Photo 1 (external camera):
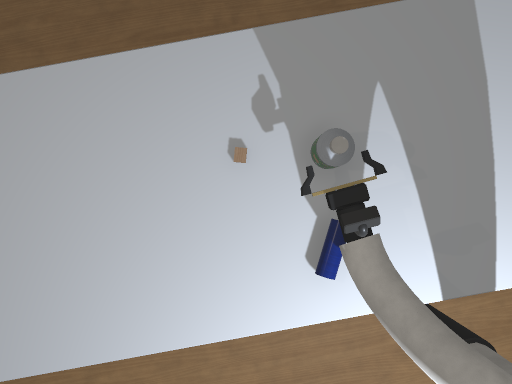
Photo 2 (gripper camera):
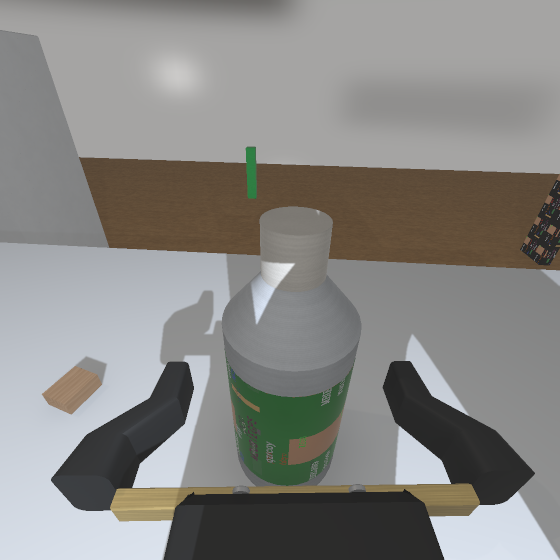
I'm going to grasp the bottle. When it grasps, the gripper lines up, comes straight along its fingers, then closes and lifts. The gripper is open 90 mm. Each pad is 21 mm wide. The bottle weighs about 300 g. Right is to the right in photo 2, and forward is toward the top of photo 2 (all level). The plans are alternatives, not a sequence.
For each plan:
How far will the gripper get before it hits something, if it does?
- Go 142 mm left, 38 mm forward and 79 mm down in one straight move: About 18 mm
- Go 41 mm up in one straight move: All the way
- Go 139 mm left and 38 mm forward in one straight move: About 16 mm
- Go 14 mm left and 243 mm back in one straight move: All the way
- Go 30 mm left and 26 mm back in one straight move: All the way
